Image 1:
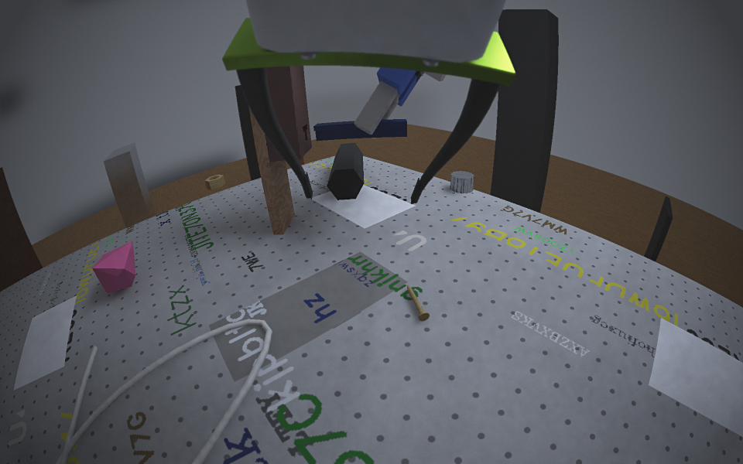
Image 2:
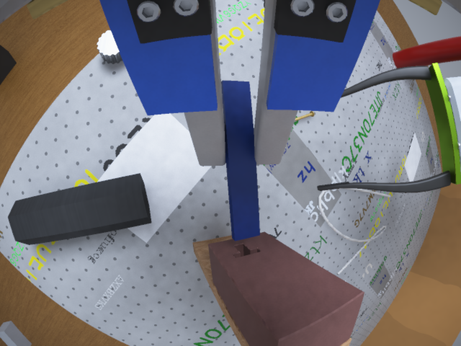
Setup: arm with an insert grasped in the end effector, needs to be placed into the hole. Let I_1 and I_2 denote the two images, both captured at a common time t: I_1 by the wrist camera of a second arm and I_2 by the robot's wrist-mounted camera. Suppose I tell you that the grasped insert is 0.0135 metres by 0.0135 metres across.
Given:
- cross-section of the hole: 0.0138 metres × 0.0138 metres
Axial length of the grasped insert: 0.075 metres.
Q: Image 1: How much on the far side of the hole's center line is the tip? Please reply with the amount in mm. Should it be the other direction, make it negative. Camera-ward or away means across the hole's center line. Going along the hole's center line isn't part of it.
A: 0

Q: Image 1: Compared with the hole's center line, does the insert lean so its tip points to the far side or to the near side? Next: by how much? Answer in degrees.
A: 0°

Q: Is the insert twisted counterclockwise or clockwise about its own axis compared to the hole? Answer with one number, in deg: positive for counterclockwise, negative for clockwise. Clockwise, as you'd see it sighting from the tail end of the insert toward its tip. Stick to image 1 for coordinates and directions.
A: 0

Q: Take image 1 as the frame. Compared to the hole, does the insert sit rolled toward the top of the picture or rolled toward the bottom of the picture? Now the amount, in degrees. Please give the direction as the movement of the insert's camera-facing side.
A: 0°
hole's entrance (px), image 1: x=305, y=133
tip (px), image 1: x=316, y=132
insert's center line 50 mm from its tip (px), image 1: x=375, y=129
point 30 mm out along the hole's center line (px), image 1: x=340, y=130
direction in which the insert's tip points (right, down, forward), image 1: [-1.00, 0.02, 0.07]
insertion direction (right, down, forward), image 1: [-1.00, 0.02, 0.07]
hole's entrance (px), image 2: x=243, y=249
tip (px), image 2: x=242, y=233
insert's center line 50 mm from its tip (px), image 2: x=235, y=135
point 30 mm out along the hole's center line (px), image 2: x=239, y=194
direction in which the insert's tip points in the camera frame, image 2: [0.08, 0.99, 0.10]
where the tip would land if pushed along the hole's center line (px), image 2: x=243, y=249
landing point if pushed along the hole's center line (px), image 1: x=305, y=133
